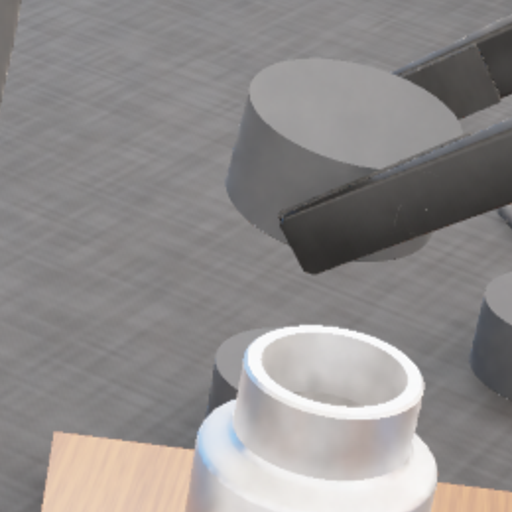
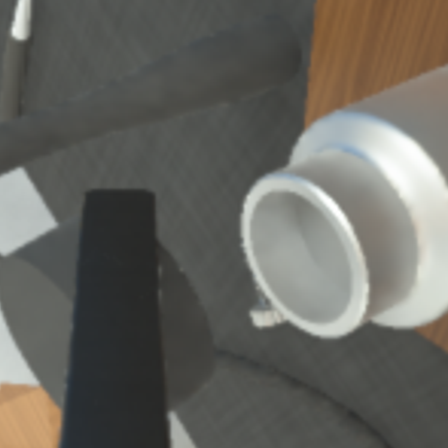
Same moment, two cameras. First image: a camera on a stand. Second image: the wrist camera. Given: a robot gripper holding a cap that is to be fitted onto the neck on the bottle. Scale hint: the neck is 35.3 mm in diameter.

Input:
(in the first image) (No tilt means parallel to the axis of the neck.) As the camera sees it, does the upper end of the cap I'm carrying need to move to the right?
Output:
No
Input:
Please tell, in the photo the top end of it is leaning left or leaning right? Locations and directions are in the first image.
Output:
right
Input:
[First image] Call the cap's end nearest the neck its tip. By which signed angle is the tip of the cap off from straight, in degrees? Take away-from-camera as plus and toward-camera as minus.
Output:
+4°
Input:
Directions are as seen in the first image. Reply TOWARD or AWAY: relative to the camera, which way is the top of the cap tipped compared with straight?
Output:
TOWARD
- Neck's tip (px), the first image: (334, 368)
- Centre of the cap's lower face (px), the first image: (329, 203)
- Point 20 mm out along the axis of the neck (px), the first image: (352, 277)
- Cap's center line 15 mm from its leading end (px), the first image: (350, 133)
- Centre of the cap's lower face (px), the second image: (141, 300)
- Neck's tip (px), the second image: (298, 258)
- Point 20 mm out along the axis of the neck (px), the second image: (220, 297)
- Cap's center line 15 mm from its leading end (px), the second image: (78, 341)
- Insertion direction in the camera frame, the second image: [0.82, -0.39, 0.42]
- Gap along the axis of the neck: 33.5 mm
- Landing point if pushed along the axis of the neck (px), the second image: (275, 235)
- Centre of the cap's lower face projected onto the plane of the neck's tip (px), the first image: (299, 359)
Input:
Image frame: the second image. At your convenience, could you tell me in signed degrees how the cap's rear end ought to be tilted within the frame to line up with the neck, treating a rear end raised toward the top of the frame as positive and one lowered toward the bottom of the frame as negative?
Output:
+7°
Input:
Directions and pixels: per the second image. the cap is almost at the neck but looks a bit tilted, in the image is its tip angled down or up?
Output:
its tip is angled up.
